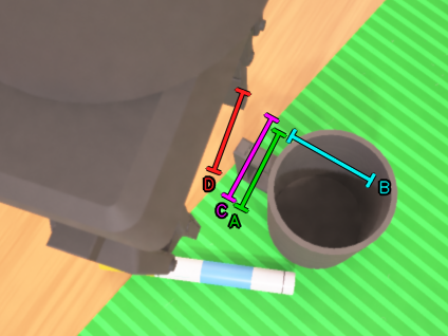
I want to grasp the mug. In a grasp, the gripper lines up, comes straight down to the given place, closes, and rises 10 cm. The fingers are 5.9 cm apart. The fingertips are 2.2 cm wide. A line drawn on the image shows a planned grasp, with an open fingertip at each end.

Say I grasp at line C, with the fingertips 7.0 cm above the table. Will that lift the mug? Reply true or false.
true
